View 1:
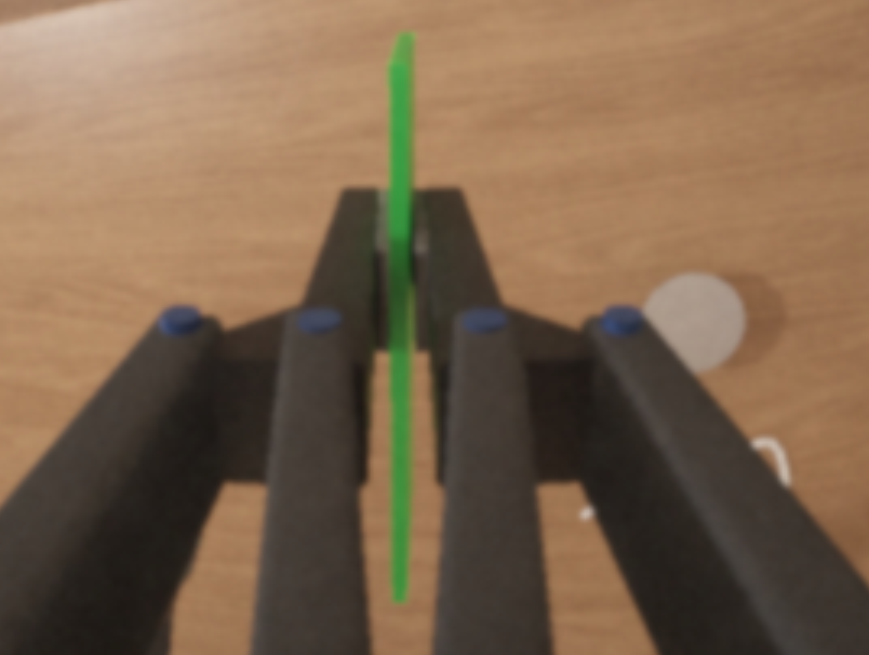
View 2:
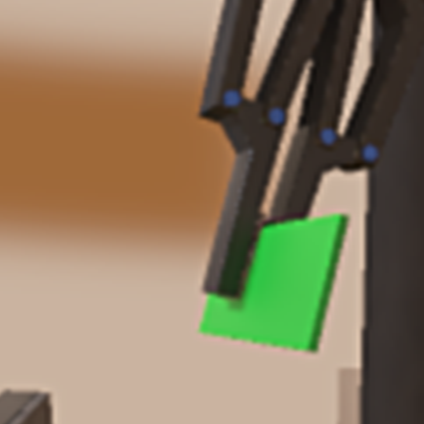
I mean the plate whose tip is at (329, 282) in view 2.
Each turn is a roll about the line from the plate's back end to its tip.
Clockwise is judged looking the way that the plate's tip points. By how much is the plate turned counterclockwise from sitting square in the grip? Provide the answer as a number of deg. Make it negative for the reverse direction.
-2

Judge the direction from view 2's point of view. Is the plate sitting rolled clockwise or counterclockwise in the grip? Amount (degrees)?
Counterclockwise, 2°
